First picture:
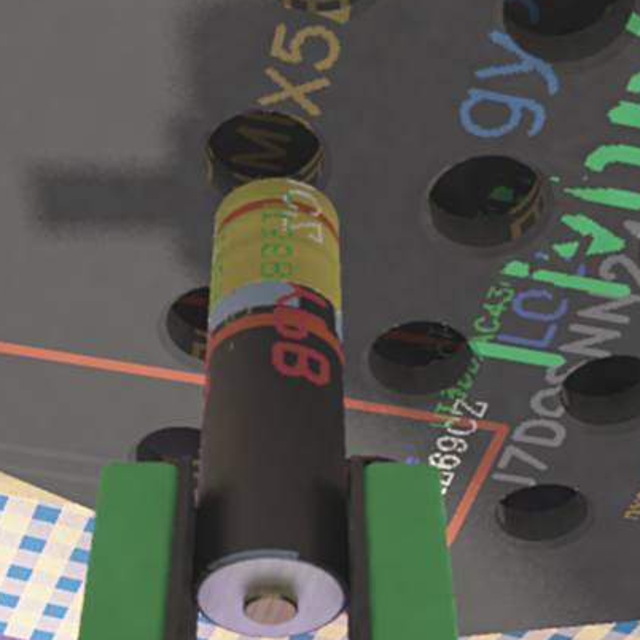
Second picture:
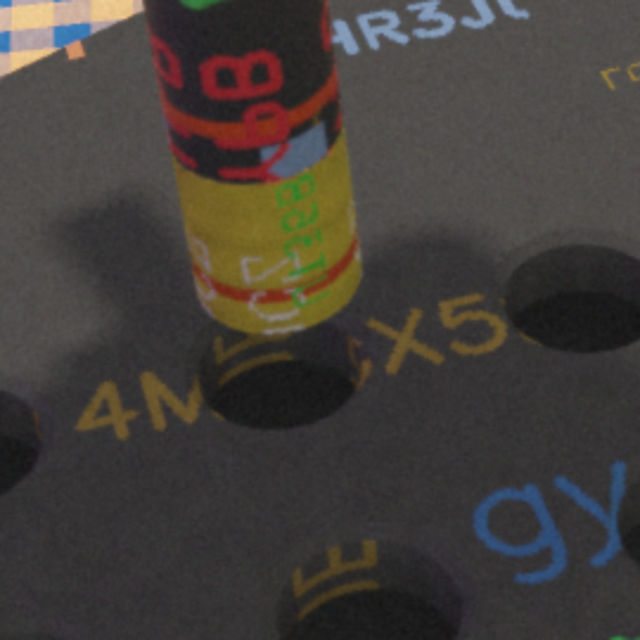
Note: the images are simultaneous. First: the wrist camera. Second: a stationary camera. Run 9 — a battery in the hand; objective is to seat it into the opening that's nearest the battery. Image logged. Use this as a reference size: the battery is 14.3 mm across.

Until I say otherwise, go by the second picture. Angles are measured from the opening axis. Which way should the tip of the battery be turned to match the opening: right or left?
Left
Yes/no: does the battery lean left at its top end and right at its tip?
yes
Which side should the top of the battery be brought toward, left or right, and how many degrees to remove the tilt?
Right, 2°
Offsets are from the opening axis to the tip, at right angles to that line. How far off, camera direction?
2 mm too close to the camera.
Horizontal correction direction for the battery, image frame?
left
